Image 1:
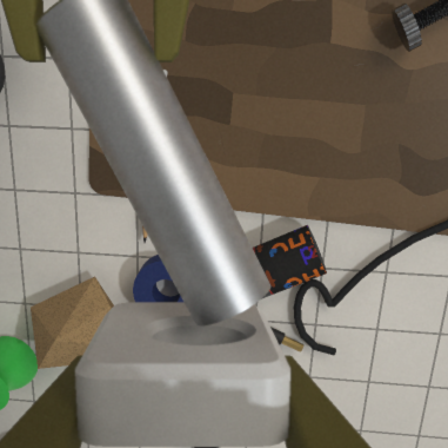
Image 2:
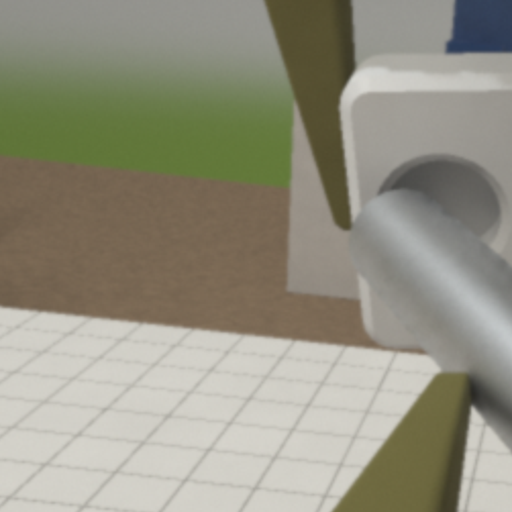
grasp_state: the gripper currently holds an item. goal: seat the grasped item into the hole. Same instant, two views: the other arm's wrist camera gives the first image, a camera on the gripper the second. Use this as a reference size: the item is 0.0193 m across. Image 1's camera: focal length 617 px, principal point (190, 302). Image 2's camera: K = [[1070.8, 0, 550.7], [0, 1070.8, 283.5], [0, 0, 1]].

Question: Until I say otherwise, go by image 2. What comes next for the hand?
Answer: Swing the item's tail end 26 degrees to the left and 11 degrees away from the viewer, pivoting on its tip. Shift the item 0.007 m to the right and 0.004 m toward the viewer. Then slide it straight in.

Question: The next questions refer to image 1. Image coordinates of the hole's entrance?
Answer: (199, 329)

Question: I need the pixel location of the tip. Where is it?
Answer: (232, 303)

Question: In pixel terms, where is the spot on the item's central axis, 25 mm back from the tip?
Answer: (182, 206)

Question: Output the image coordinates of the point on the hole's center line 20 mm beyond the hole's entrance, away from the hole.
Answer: (200, 242)

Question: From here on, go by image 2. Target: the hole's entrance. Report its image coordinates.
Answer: (442, 218)

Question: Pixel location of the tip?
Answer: (399, 238)

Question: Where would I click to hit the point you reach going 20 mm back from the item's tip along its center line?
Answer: (439, 279)

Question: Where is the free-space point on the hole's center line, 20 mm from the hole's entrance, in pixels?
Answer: (431, 265)

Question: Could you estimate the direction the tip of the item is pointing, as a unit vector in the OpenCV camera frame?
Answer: [-0.46, -0.38, 0.81]

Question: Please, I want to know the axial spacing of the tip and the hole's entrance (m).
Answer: 0.006

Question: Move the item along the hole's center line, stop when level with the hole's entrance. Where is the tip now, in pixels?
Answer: (403, 226)

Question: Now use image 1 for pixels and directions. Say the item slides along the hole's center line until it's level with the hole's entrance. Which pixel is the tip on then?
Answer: (232, 327)

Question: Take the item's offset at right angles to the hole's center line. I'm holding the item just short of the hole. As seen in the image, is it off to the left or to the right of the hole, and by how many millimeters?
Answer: To the right, 8 mm

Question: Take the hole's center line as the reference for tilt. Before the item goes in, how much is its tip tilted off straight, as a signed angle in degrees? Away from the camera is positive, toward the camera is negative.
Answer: +3°
